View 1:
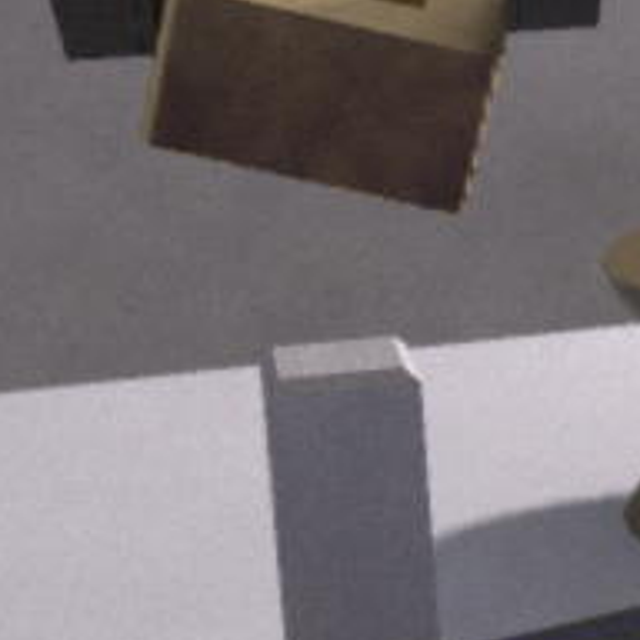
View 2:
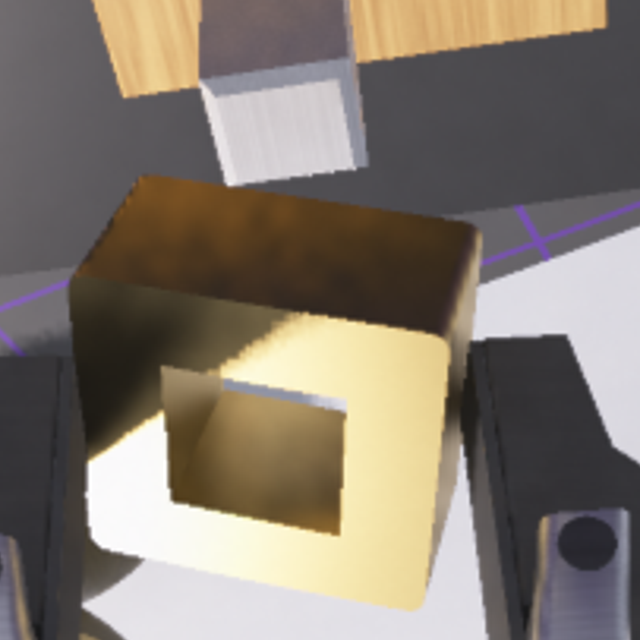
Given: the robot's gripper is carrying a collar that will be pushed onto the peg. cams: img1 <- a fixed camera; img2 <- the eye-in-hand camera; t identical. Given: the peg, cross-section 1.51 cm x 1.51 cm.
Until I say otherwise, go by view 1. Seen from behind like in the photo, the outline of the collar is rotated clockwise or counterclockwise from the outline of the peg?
clockwise
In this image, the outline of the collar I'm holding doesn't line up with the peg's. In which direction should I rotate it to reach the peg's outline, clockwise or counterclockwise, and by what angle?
Counterclockwise, 8°.
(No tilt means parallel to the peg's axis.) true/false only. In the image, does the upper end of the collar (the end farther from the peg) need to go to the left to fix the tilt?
true
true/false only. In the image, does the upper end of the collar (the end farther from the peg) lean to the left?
false
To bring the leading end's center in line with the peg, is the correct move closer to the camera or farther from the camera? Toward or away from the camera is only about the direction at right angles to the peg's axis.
closer
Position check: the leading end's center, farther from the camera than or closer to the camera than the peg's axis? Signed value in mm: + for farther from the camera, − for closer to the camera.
4.3
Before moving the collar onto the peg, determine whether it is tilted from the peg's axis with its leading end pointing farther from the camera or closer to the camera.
farther
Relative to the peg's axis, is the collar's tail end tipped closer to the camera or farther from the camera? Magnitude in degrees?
closer, 15°
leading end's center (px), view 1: (315, 117)
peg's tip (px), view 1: (337, 356)
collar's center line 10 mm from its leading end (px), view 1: (335, 25)
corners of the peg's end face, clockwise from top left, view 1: (272, 347), (392, 336), (404, 366), (279, 378)
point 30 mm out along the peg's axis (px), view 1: (312, 57)
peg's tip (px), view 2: (286, 133)
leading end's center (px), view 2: (303, 338)
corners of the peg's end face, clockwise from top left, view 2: (215, 97), (338, 79), (354, 167), (238, 184)
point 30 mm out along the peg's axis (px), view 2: (298, 366)
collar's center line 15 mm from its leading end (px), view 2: (258, 443)
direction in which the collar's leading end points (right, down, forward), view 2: [0.29, -0.51, 0.81]
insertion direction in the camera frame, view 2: [-0.01, -0.70, 0.72]
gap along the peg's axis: 23.4 mm
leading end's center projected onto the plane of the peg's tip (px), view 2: (293, 163)
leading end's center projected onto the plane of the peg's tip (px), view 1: (333, 346)
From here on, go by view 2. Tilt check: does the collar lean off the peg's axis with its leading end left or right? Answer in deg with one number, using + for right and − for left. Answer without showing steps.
17
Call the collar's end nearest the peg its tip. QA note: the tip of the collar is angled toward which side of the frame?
Right
